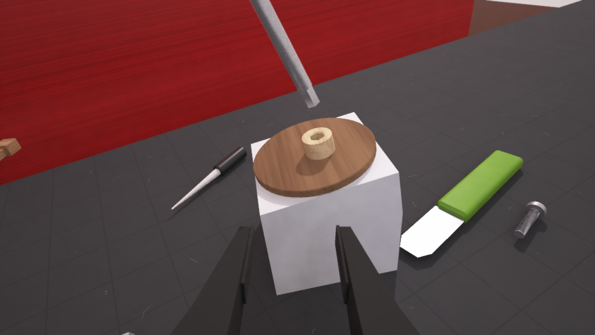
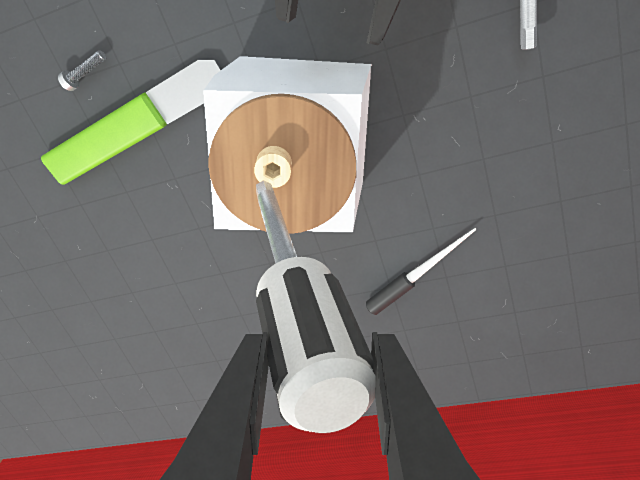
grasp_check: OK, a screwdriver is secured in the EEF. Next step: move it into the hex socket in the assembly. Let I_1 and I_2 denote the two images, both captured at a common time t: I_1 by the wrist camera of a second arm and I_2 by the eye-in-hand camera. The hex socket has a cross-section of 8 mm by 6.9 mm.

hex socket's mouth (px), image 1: (316, 135)
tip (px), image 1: (313, 104)
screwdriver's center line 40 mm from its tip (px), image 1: (275, 30)
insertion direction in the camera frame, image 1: [0.24, 0.79, 0.57]
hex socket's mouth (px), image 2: (272, 171)
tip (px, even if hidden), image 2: (263, 187)
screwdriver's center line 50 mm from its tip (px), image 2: (283, 249)
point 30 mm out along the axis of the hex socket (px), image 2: (266, 200)
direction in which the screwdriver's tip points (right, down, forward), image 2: [-0.22, -0.50, 0.84]
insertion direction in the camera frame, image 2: [0.00, -0.50, 0.86]
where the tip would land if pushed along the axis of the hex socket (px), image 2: (267, 170)
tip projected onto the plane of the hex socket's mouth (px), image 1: (320, 134)
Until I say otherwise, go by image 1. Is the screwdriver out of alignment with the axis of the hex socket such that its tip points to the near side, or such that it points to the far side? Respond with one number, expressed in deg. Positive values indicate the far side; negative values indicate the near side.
+1
